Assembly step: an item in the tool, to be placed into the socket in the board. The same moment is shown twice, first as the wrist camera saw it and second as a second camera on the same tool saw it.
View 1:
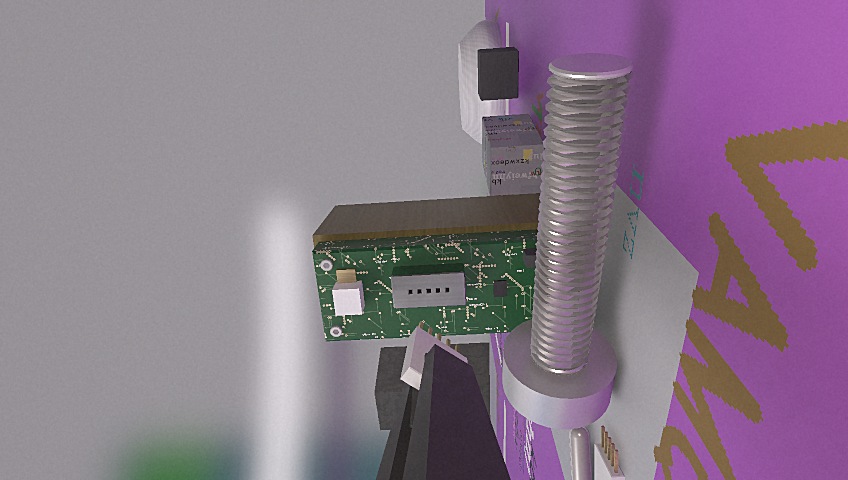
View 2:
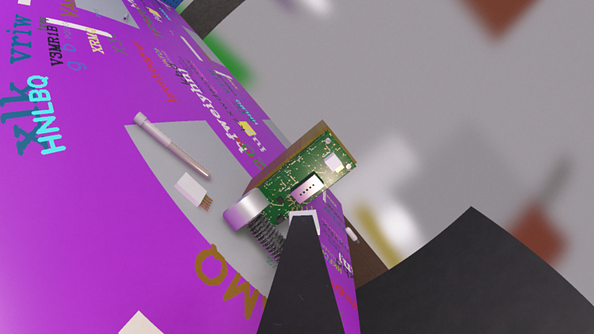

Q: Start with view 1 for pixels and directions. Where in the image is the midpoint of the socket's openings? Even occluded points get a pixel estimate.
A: x=428, y=290
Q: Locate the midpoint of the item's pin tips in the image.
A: x=439, y=334
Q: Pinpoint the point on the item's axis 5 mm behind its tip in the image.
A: x=438, y=342
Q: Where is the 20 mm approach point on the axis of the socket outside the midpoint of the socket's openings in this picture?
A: x=427, y=315
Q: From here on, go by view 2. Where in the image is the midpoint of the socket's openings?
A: x=307, y=189
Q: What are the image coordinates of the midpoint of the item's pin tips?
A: x=301, y=207
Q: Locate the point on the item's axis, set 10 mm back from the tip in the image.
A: x=302, y=214
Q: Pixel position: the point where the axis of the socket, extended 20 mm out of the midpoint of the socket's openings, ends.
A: x=307, y=200
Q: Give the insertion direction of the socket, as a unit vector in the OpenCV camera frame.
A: [0.02, -0.32, 0.95]
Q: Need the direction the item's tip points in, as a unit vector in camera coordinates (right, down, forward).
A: [-0.04, -0.33, 0.94]
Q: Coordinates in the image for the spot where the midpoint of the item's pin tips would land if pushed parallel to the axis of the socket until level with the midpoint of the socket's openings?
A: x=302, y=190
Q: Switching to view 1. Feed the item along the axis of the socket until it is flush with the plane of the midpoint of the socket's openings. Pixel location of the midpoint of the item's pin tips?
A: x=438, y=295
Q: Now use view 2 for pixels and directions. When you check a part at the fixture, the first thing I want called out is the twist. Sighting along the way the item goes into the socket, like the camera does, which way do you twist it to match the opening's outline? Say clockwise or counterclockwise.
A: counterclockwise
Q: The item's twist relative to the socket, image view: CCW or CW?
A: CW
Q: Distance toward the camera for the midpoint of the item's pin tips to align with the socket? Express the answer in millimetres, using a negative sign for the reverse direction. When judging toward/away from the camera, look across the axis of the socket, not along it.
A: 1
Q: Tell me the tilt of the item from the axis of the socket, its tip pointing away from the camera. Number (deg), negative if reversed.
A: -1
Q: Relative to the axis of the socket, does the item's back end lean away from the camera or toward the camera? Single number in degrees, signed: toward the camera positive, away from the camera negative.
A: -1
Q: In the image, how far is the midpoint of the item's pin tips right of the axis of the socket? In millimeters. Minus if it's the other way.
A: -4
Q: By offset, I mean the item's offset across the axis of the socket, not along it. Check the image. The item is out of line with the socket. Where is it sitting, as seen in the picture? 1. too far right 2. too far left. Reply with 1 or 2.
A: 2
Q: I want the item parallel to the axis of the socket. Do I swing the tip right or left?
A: Right
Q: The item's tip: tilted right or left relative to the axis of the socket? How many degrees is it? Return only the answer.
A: 3° left
